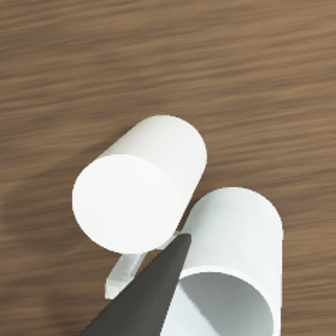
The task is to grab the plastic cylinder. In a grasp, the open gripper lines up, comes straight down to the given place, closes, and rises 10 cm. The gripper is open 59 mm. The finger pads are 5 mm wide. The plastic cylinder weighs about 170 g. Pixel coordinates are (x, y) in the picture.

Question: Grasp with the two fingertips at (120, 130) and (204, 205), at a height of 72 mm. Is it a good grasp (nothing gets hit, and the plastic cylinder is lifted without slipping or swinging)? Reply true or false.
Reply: false
